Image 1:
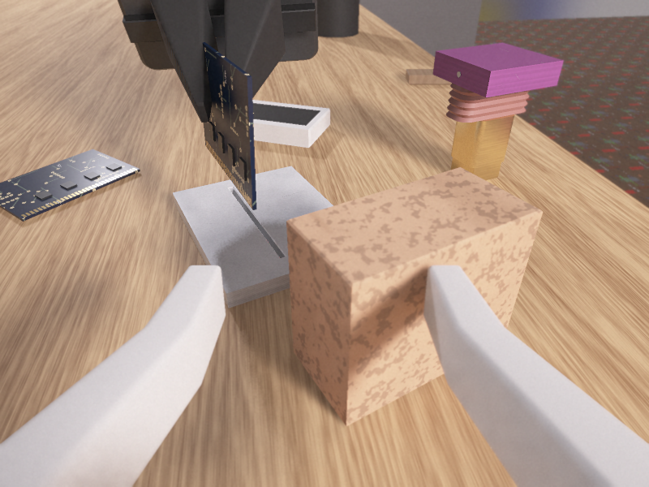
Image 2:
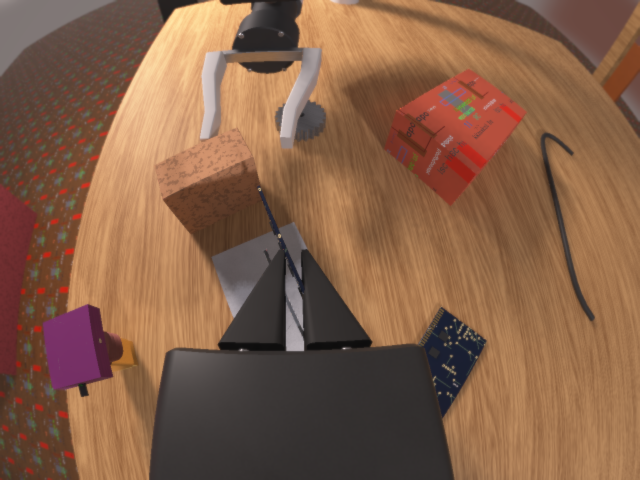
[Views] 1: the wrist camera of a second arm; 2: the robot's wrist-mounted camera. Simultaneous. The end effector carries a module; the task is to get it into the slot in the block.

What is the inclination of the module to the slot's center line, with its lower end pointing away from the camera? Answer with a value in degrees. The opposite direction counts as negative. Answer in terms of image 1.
-1
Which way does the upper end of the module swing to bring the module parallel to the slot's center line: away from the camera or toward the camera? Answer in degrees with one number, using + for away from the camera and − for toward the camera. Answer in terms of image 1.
-1
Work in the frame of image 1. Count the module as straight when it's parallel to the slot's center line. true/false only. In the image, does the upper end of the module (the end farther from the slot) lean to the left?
false
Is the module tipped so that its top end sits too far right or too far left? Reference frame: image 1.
right
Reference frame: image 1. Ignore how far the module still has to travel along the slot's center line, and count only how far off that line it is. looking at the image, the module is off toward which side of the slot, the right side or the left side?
the left side
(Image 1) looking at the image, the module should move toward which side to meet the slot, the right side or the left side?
the right side
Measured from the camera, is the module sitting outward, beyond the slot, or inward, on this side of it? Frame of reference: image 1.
Inward
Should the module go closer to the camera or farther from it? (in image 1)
Farther
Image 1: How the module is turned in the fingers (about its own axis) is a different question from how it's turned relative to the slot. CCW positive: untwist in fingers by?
-22°
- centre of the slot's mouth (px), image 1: (253, 218)
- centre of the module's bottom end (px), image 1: (228, 174)
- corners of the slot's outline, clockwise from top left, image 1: (228, 188), (233, 187), (284, 254), (279, 256)
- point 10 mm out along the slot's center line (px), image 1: (251, 199)
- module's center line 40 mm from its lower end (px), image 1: (221, 77)
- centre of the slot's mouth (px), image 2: (283, 292)
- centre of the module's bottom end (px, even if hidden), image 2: (293, 273)
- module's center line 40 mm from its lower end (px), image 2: (285, 250)
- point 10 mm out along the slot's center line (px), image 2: (282, 288)
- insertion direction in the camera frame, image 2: [-0.04, 0.40, 0.92]
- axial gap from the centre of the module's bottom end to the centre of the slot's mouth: 26.0 mm
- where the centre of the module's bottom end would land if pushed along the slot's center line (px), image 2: (295, 284)
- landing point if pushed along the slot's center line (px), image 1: (234, 225)
